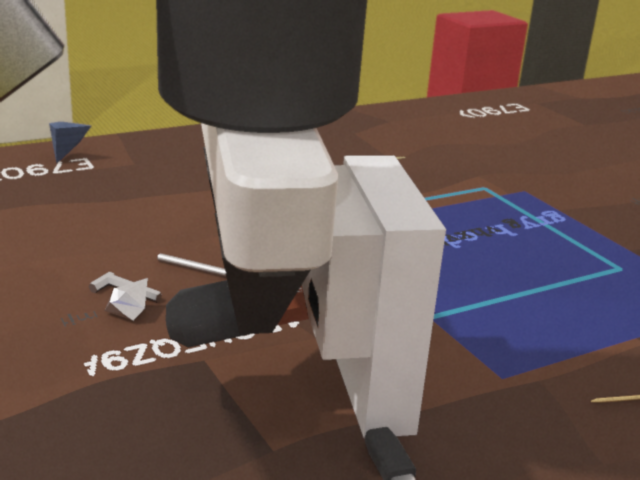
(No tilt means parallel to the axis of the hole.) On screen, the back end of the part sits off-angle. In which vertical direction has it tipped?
Down

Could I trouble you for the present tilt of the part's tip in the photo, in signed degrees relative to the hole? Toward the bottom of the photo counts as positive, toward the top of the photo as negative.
-9.6°

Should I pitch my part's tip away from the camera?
Yes.

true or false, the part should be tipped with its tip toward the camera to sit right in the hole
false

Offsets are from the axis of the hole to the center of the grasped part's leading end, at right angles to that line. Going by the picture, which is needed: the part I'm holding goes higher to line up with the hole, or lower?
lower

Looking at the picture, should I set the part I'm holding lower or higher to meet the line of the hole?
lower

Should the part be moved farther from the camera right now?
No

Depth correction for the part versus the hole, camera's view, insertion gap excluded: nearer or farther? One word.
nearer
